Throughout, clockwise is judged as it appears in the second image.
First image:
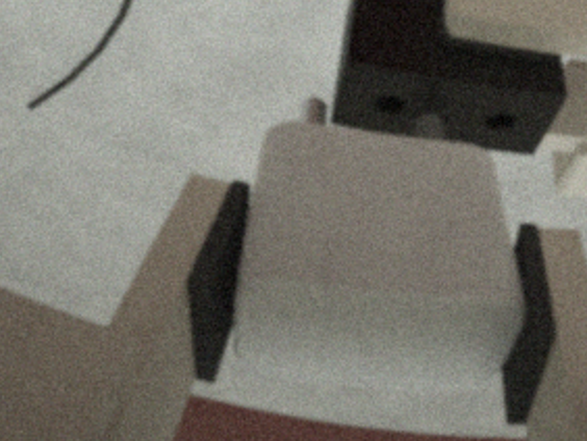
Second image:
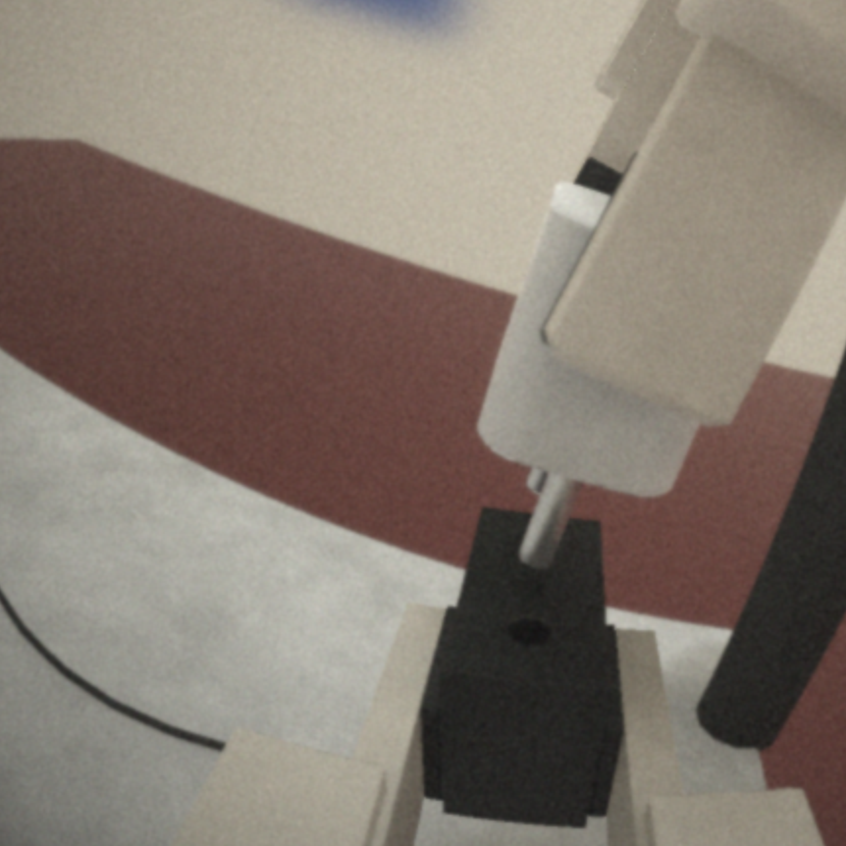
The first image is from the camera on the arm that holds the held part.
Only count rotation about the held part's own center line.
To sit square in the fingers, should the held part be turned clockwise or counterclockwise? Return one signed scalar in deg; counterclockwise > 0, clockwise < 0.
5
